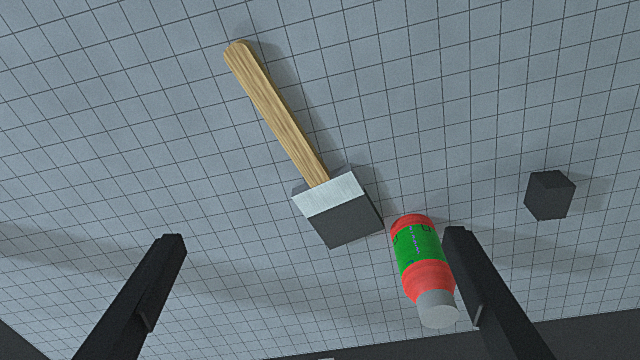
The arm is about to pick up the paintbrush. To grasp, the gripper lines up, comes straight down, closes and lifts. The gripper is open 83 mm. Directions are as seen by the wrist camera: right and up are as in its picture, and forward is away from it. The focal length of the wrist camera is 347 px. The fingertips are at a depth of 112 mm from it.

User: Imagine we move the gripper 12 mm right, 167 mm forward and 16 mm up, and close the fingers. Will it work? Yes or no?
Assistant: No
